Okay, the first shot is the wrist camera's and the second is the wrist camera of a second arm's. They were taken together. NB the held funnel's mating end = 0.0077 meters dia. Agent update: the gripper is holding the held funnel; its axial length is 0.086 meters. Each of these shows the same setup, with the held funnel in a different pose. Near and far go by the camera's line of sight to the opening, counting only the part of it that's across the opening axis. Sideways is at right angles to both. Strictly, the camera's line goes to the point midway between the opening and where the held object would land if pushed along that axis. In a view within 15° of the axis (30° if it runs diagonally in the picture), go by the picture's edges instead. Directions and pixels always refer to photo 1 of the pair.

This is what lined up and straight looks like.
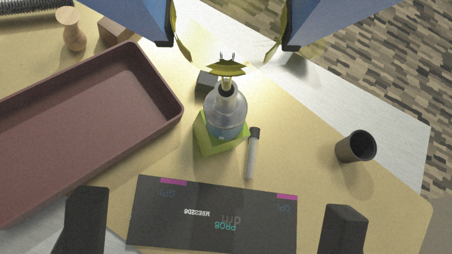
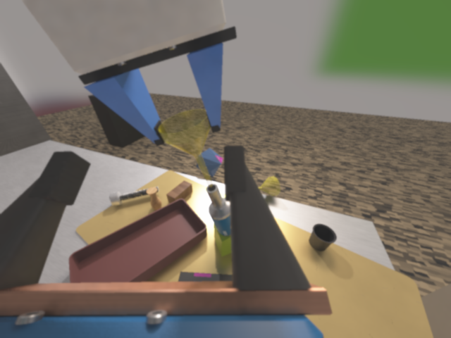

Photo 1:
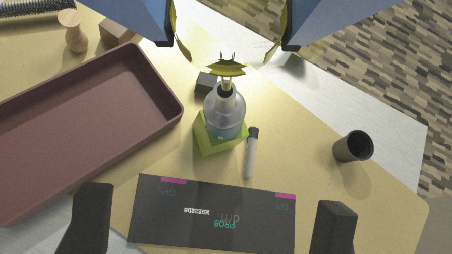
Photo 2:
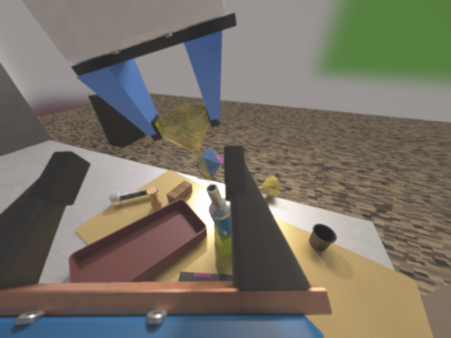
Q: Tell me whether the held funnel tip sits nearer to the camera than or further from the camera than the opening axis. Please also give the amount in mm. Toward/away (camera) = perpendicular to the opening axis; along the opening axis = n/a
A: 1 mm nearer

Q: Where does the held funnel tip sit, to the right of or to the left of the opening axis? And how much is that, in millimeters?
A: 1 mm right

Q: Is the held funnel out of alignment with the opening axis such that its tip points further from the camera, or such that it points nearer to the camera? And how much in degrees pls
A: 0°

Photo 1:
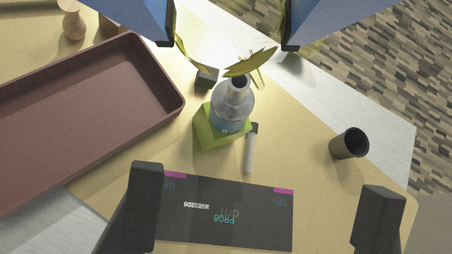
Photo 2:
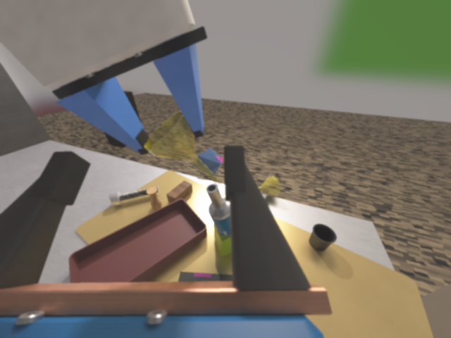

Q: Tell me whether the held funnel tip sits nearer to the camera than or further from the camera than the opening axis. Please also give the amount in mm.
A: 2 mm nearer

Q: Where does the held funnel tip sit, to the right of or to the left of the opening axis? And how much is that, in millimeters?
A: 14 mm right

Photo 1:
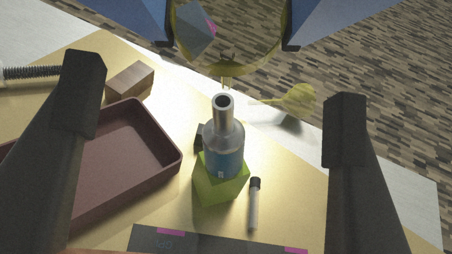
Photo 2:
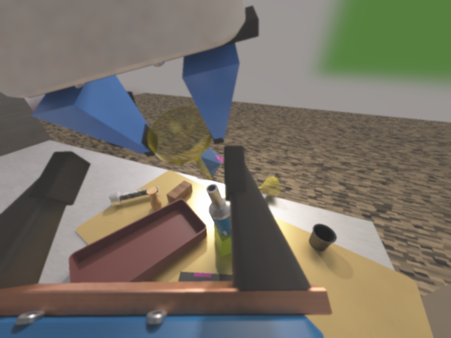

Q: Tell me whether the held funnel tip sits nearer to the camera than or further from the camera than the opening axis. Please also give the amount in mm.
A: 2 mm nearer

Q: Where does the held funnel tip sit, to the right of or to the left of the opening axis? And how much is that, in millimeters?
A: 3 mm right

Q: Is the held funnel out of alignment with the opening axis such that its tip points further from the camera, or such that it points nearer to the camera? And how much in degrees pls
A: 21° further

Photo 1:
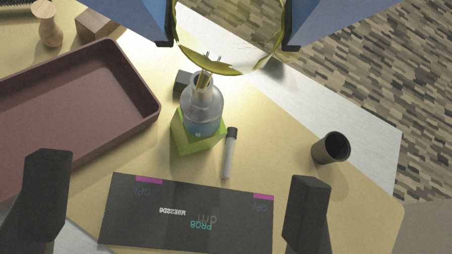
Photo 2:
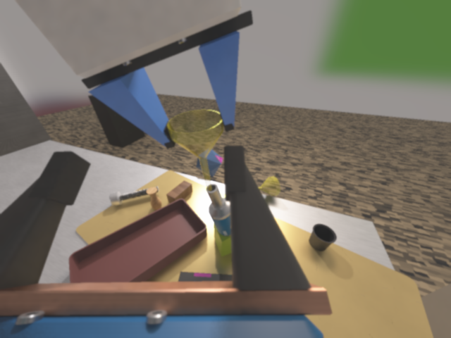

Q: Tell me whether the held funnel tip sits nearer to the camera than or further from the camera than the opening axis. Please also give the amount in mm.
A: 9 mm nearer

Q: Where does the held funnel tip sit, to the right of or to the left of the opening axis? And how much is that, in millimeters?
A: 1 mm left

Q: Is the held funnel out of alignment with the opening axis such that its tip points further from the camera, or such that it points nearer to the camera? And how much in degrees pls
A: 1° further
